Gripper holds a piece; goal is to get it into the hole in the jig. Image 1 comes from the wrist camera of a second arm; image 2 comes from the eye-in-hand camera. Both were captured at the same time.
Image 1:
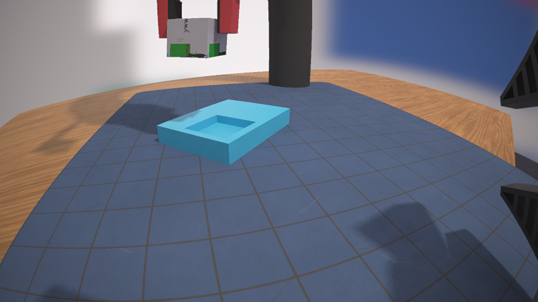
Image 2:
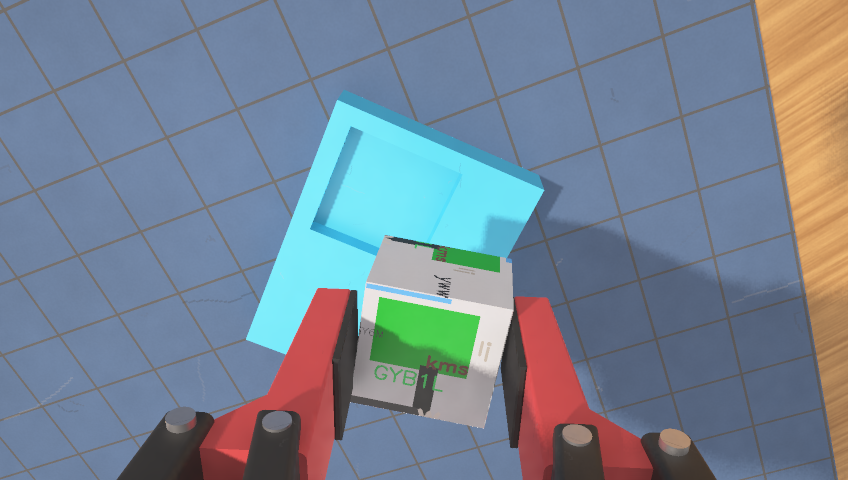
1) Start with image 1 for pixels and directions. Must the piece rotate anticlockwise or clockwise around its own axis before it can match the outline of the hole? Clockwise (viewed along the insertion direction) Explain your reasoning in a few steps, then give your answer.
Across its leading end, its midline runs from [179, 55] to [217, 56]
Matched to the hole, that would run from [182, 54] to [214, 56]
So it's rolled about 14° anticlockwise
=> clockwise
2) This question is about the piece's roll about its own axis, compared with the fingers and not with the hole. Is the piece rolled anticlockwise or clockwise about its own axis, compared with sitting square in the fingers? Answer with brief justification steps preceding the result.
Across its leading end, its midline runs from [179, 55] to [217, 56]
Square in the fingers, that would run from [177, 55] to [218, 56]
So it's rolled about 7° clockwise
=> clockwise
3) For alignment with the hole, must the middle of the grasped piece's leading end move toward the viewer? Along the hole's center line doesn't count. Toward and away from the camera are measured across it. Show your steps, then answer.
Image 1: leading end at [197, 55], hole at [220, 124]
Image 2: leading end at [437, 302], hole at [384, 202]
Let g be the gap along the axis, d the offset away from image 1's camera, and s the offset to the right in image 1
s ≈ -14.0 mm
In image 1 it looks 49.6 mm out along the axis: 0.95 g + 0.32 d + 0.01 s = 49.6
In image 2 it looks 21.0 mm out along the axis: 0.37 g + 0.79 d + 0.49 s = 21.0
Solving: g = 48.1 mm, d = 12.8 mm
=> yes
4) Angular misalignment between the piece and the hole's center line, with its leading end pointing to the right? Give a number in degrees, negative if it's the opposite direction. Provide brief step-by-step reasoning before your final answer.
Leading end at [197, 55]
20 mm back along its center line: [198, 27]
If it were straight, that would be at [196, 27]
The difference has a component of 1.6 px to the right
At about 1.45 px/mm, that's 1.6 / 1.45 = 1.1 mm
Its tail end leans asin(1.1 / 20) = 3° that way, so its leading end points to the left
=> -3
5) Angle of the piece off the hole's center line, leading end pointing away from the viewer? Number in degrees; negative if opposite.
+3
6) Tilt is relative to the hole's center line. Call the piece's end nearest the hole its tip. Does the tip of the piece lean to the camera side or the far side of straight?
It leans to the far side, by 3°.
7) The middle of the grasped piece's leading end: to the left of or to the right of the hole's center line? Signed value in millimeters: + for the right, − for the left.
-14.0
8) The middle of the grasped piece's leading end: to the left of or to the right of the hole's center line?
left
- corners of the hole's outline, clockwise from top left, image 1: [184, 128], [216, 114], [255, 121], [225, 138]
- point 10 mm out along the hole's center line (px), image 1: [219, 111]
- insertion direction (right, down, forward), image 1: [-0.02, 0.91, 0.41]
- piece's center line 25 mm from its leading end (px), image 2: [427, 357]
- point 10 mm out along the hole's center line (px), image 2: [381, 214]
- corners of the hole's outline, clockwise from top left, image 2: [350, 126], [462, 174], [415, 271], [309, 229]
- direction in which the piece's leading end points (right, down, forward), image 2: [0.10, -0.40, 0.91]
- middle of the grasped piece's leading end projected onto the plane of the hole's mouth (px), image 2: [439, 225]
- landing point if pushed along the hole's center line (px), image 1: [201, 121]
